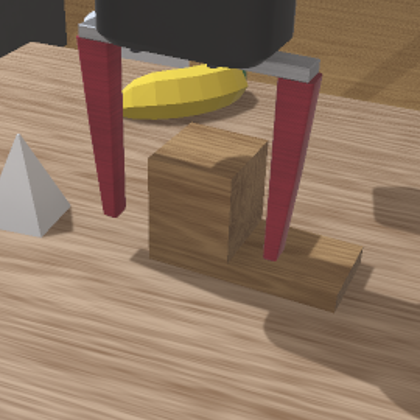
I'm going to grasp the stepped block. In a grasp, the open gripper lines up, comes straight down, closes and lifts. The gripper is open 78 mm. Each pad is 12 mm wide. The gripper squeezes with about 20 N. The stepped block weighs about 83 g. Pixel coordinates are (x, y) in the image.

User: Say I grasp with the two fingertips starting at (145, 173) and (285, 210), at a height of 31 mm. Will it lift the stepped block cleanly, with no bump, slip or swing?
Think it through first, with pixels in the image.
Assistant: Way in: clear.
The fingers overlap it by 26 mm from their tips.
Width at the pads: 42 mm
Once gripped, the pads press on it head-on.
Weight: about 83 g
Center of mass: (225, 211), 11 mm horizontally from the middle of where it's gripped
The pads can hold that.
Answer: Yes.
